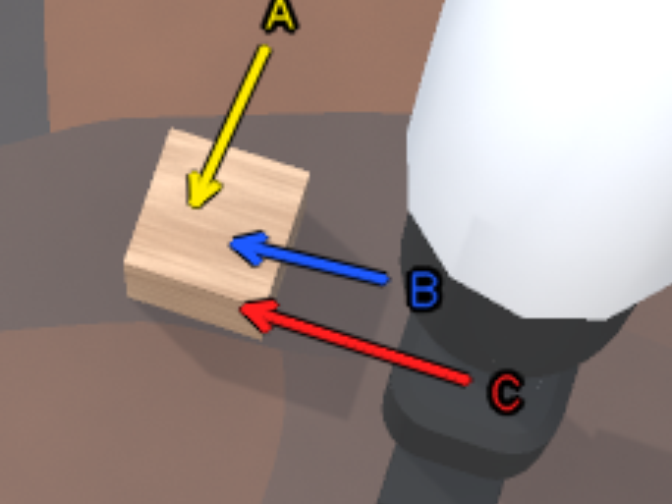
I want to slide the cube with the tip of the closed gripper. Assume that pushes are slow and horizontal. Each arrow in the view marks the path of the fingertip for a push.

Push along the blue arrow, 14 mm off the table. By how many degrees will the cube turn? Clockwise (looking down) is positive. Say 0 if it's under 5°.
0
